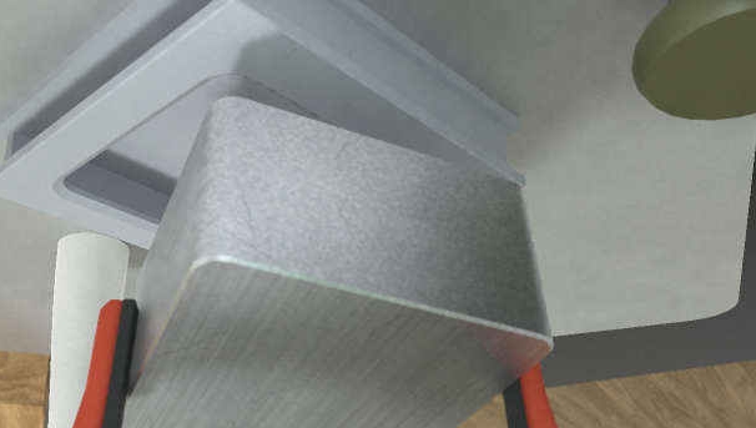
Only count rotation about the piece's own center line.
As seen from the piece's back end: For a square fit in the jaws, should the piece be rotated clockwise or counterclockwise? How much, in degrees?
23° counterclockwise
